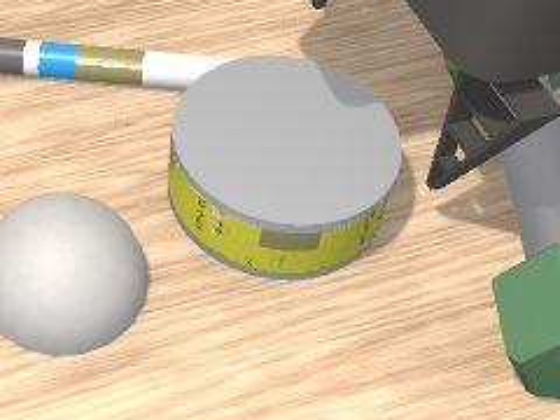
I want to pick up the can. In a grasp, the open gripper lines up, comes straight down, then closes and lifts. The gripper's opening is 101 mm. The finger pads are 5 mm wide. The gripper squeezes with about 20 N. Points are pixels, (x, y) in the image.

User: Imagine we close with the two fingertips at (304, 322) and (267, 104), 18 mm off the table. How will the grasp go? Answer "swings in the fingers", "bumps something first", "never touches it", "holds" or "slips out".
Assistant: bumps something first
